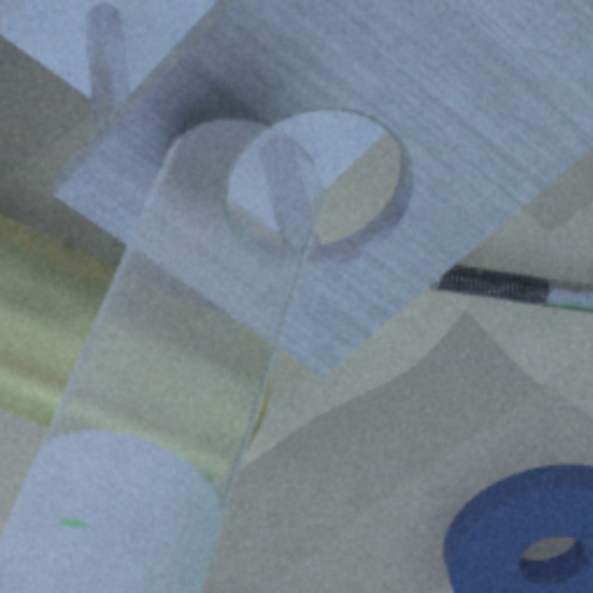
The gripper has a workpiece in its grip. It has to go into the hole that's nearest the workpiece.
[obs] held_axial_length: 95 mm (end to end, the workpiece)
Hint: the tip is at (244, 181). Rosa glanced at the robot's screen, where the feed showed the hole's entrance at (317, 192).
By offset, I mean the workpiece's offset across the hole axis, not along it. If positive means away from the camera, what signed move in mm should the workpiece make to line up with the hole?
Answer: +6.8 mm
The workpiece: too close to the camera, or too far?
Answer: Too close
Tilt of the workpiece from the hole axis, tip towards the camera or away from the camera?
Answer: Towards
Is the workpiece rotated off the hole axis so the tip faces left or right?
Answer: Right
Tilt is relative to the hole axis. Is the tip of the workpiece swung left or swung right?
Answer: It's swung right.
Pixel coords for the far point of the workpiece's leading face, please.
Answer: (261, 238)
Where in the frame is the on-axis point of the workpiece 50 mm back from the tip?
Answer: (117, 520)
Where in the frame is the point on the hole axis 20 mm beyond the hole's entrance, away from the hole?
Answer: (346, 294)
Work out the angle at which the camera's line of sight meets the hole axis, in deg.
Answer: 34°
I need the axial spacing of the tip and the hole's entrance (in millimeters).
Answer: 4.1 mm
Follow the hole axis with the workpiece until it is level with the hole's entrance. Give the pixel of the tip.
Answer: (240, 162)
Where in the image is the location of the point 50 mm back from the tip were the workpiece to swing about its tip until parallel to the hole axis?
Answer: (312, 487)
